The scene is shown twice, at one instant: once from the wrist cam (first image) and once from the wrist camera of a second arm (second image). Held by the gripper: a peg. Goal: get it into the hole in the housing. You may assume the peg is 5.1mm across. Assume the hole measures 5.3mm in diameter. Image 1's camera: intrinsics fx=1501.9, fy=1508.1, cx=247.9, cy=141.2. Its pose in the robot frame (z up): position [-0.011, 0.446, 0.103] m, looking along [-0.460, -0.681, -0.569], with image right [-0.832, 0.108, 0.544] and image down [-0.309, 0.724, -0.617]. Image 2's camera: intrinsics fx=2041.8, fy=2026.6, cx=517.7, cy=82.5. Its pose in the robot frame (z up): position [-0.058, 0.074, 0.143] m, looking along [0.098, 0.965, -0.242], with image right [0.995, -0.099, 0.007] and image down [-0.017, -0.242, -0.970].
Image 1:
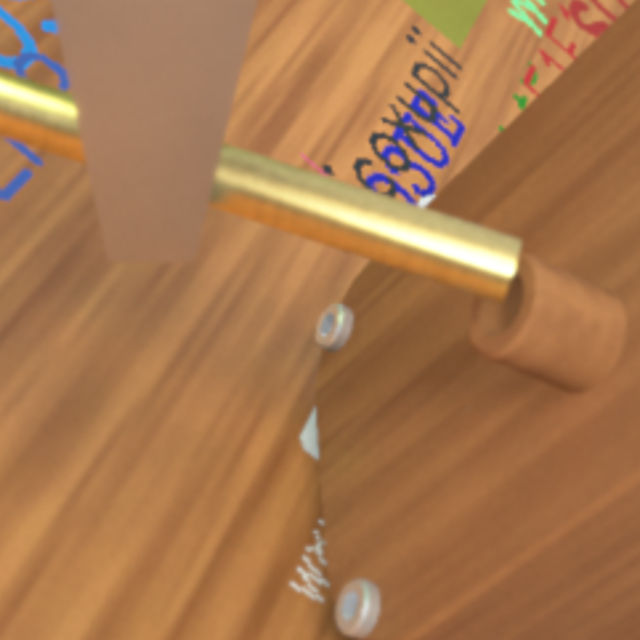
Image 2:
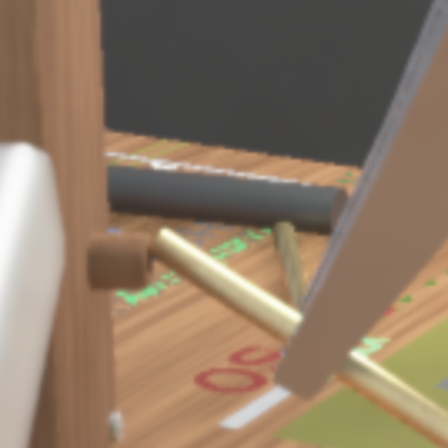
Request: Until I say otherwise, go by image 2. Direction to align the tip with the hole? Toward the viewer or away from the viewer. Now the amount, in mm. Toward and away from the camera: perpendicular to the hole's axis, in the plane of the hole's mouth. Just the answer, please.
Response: 1.2 mm away

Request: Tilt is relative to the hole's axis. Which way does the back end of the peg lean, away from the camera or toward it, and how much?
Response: Toward the camera, 14 degrees.

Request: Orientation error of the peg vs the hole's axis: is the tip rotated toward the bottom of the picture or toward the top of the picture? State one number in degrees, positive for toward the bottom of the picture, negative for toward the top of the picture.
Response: -31

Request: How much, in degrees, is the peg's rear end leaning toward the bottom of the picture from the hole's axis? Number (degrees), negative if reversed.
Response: 31
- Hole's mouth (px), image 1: (501, 303)
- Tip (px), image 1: (511, 271)
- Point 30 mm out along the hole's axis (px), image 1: (169, 157)
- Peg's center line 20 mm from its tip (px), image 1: (264, 190)
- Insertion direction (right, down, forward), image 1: [0.84, 0.38, 0.39]
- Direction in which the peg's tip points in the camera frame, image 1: [0.94, 0.30, -0.17]
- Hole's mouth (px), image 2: (149, 261)
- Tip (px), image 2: (158, 242)
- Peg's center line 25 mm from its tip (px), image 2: (289, 328)
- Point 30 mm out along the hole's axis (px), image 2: (343, 263)
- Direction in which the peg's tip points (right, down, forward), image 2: [-0.83, -0.50, 0.24]
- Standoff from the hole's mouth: 1.6 mm
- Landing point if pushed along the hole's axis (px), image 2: (148, 242)
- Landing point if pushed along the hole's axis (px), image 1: (527, 278)
